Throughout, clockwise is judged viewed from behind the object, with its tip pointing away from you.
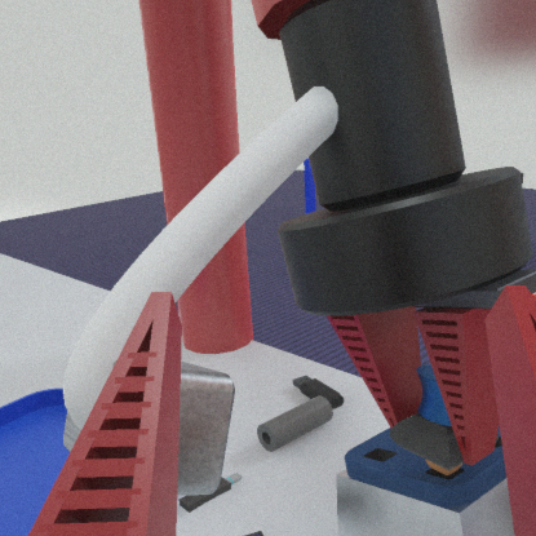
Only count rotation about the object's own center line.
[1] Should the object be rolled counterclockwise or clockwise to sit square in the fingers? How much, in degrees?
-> 0°
